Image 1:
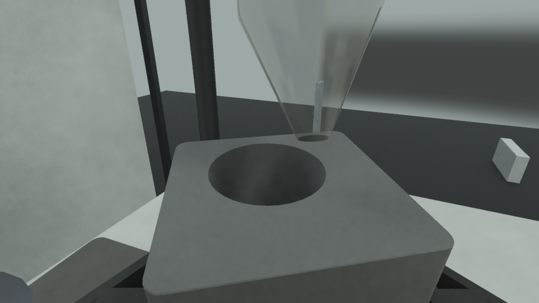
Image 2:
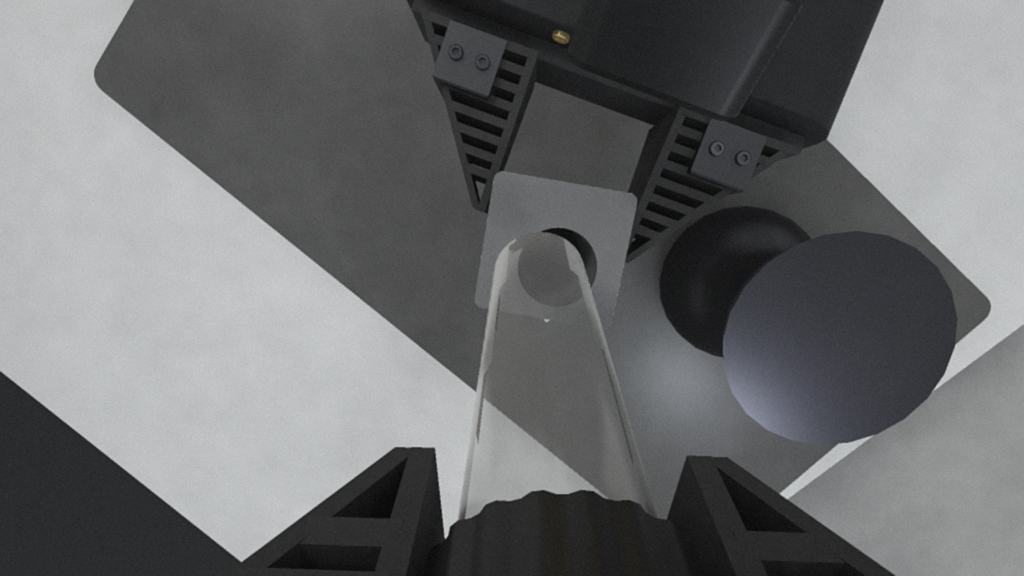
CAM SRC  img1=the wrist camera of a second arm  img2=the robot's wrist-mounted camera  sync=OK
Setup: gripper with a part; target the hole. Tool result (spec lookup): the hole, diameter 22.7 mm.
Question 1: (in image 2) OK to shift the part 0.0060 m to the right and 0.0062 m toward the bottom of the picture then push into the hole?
No. Tilt the part's rear end 13.8° toward the top of the picture, pivoting on its tip. Then make that move, and guide it straight in.
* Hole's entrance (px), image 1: (267, 168)
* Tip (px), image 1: (313, 138)
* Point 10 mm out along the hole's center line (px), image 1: (267, 120)
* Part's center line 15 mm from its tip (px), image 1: (309, 43)
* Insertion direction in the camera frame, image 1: [0.00, 0.89, 0.46]
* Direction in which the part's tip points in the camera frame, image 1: [0.08, 0.96, 0.25]
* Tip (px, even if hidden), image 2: (537, 248)
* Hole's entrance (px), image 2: (557, 267)
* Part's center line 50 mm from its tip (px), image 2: (543, 340)
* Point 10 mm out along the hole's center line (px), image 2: (559, 272)
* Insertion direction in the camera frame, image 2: [0.03, -0.17, 0.98]
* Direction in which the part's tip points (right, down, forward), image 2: [0.03, -0.40, 0.91]
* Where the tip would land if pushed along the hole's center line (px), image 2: (536, 245)
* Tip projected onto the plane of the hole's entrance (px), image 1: (309, 179)
